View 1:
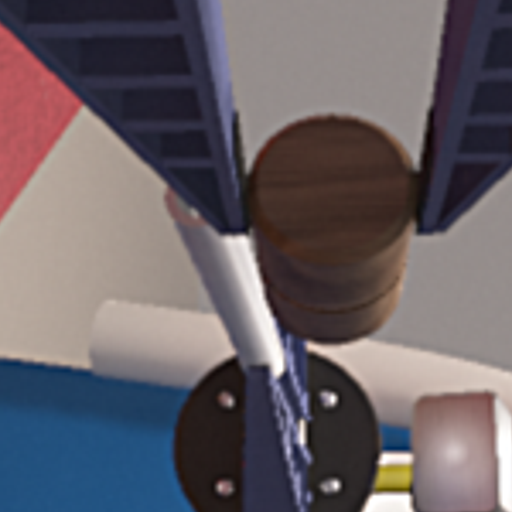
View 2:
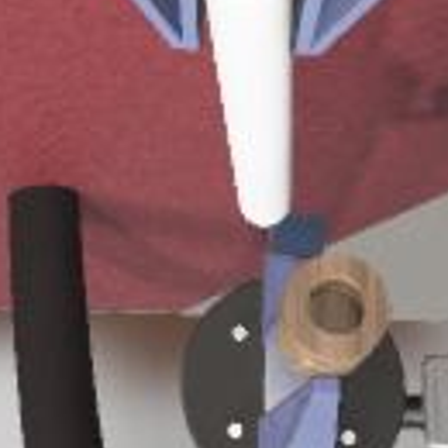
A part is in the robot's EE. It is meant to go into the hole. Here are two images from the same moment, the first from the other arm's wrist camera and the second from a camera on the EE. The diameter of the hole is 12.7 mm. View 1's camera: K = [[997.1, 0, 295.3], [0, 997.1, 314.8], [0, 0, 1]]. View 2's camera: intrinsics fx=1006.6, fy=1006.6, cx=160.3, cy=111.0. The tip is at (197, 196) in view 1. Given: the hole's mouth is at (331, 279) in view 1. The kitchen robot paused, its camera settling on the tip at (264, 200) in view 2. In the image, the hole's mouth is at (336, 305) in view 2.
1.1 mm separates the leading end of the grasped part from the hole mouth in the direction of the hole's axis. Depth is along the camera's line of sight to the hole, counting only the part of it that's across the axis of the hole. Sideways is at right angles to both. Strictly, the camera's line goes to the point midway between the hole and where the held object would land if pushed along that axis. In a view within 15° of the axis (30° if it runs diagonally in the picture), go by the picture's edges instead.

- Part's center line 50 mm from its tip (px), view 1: (232, 286)
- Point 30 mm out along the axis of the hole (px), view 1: (330, 339)
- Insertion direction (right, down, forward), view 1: [-0.03, -0.37, -0.93]
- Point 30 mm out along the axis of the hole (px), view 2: (354, 275)
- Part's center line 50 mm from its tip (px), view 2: (259, 132)
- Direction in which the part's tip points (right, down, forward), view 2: [0.12, 0.35, 0.93]
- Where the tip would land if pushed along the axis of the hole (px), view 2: (264, 202)
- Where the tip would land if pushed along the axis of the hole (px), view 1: (196, 193)
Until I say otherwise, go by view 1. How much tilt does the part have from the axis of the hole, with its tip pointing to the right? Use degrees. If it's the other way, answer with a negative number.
-3
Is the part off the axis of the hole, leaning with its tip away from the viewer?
No
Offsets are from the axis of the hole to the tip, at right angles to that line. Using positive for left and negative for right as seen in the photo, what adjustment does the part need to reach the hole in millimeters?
-21.6 mm
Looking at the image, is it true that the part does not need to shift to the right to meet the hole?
No
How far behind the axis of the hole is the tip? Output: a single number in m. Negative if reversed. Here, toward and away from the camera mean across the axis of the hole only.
0.0203
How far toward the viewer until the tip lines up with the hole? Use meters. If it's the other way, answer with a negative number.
0.0203
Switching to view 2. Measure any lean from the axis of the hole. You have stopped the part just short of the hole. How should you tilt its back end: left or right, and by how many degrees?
Right, 3°
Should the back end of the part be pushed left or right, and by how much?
Right, 3°
